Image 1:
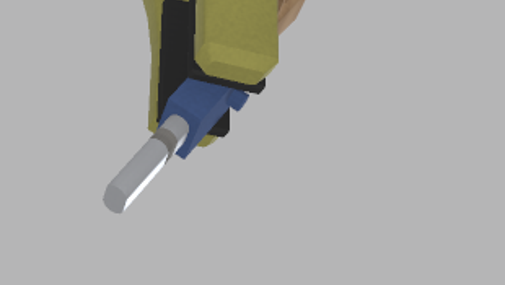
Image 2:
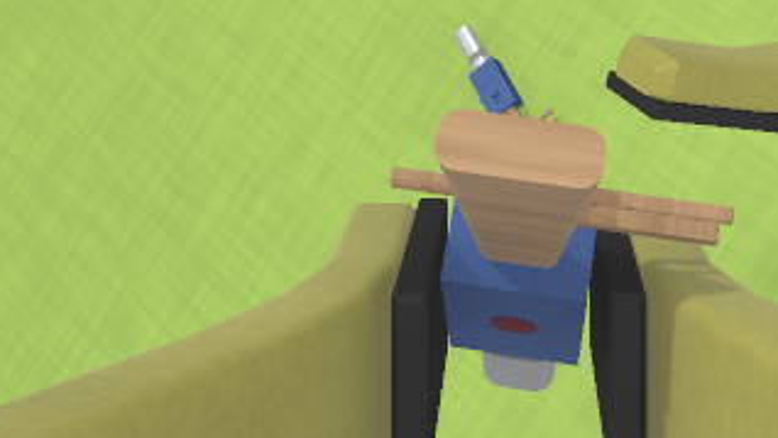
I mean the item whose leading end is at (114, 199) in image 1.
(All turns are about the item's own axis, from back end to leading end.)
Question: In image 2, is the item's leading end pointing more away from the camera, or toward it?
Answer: away
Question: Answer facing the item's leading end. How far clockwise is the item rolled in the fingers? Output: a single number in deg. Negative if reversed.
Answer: -8.5
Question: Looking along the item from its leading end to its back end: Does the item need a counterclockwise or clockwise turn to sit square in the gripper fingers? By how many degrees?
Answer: clockwise, 8.5°
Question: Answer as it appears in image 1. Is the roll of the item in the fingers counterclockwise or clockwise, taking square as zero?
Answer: counterclockwise
